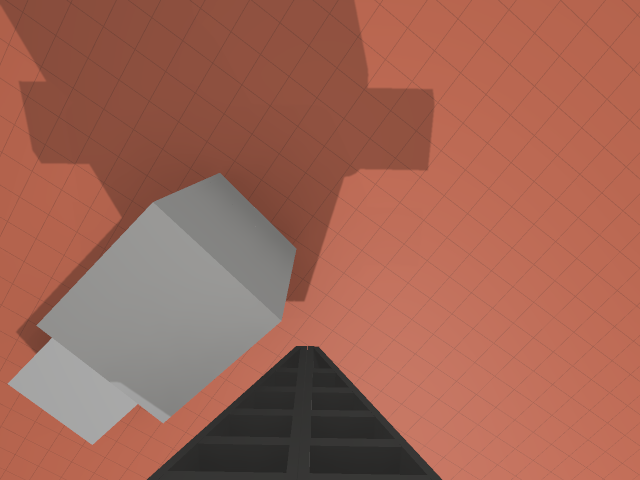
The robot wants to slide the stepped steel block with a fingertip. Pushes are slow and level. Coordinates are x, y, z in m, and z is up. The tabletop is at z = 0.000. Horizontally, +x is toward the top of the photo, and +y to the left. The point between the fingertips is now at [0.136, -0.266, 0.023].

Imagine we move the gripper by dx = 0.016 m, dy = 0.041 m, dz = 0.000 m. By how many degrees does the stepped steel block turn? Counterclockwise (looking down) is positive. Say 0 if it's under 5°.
0
